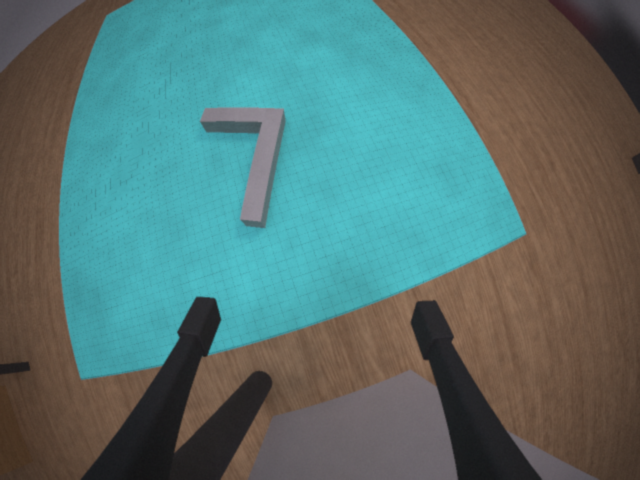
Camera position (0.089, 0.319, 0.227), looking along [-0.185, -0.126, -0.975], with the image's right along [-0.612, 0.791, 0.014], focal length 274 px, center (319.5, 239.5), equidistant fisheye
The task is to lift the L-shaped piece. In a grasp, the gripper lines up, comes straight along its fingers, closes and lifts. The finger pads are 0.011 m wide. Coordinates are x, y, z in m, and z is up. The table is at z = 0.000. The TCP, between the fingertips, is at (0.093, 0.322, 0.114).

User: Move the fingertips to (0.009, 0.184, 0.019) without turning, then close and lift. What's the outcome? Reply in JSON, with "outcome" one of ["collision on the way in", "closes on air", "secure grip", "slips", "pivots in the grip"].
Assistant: {"outcome": "secure grip"}
